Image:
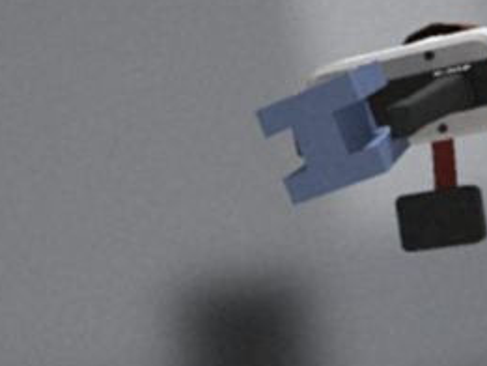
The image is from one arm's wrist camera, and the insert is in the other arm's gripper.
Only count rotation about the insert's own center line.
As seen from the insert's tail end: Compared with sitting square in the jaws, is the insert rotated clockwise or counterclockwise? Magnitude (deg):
clockwise, 10°
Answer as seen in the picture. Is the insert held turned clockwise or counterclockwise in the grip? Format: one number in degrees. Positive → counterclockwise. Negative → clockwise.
10
